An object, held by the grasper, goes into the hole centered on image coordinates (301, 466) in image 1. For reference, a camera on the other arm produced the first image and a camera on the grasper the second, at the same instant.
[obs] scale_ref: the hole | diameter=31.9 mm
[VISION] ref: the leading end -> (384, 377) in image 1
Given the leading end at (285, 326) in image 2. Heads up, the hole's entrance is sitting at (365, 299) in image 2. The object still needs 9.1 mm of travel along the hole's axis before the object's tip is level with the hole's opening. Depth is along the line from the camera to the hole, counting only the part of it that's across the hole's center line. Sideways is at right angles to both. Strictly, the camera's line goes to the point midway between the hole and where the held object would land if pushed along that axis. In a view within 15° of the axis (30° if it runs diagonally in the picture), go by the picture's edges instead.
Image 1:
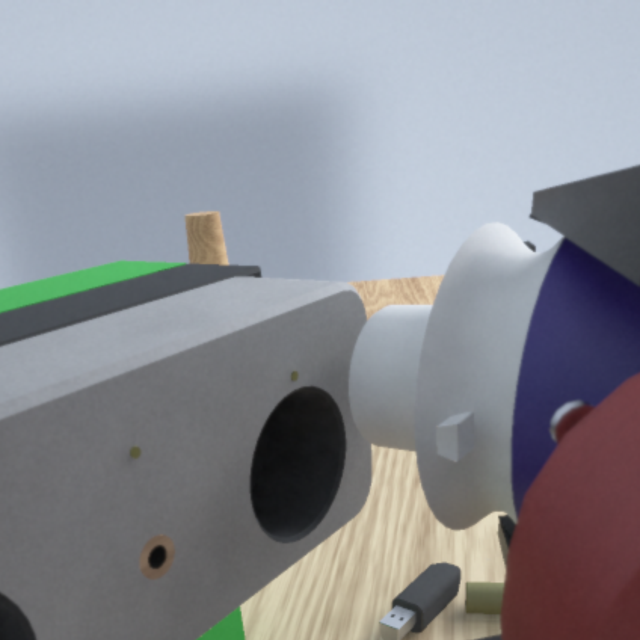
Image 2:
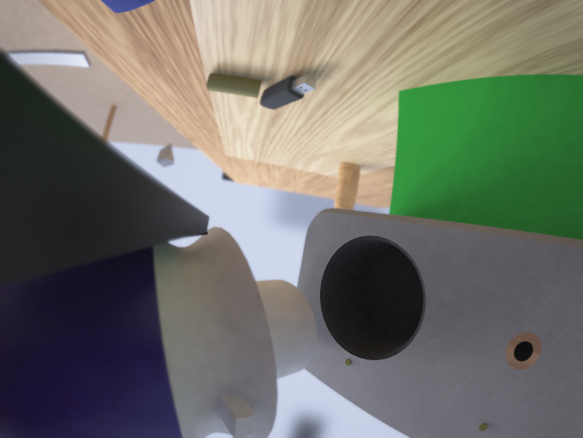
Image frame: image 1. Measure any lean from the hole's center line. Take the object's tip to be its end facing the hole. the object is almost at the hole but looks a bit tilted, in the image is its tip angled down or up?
its tip is angled down.

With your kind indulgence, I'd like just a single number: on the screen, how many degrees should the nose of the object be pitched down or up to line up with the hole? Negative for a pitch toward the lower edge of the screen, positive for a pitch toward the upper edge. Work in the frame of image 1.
+3°

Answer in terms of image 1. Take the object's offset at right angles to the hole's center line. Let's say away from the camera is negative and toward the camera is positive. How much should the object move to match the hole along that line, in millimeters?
+11.2 mm

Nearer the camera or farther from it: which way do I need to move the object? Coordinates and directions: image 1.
Nearer the camera.

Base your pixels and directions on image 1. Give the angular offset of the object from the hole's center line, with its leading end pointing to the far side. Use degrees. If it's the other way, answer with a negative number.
0

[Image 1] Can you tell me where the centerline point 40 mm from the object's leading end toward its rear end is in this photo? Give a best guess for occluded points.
(576, 392)

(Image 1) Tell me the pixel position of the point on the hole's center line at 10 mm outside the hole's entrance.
(340, 475)

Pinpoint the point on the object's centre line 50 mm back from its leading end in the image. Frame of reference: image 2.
(109, 344)

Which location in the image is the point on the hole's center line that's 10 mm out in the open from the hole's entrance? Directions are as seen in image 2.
(341, 304)

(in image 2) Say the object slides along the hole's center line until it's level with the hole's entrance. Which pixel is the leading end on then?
(307, 321)

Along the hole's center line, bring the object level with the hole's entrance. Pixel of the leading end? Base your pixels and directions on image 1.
(348, 372)

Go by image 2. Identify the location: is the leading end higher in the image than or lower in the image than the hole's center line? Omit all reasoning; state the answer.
Lower
